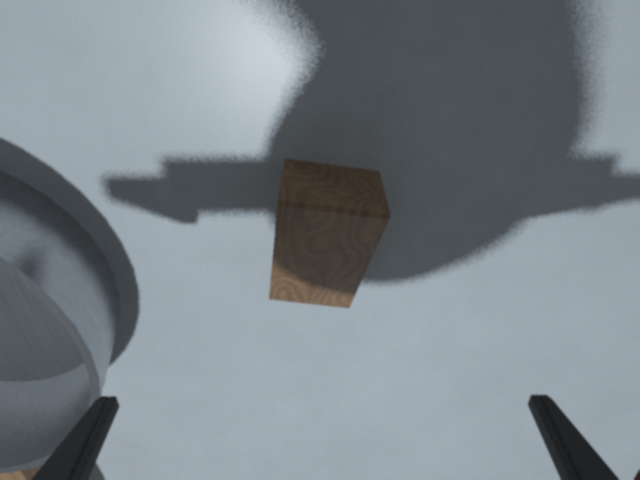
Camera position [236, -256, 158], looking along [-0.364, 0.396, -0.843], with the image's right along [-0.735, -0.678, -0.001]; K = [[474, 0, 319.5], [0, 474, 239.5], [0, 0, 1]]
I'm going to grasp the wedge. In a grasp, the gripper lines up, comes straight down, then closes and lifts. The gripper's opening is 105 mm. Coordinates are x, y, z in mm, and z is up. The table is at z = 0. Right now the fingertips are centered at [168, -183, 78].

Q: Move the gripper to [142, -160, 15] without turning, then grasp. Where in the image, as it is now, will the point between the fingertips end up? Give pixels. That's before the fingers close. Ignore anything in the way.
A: [330, 330]

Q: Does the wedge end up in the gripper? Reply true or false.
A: false
